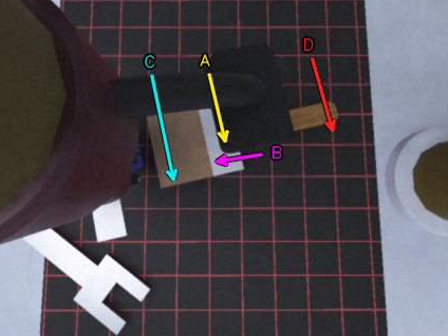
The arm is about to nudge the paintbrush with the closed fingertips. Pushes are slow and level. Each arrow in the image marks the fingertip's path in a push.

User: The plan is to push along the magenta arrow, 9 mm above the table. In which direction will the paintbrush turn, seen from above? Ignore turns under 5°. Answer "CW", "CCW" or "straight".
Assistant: CW
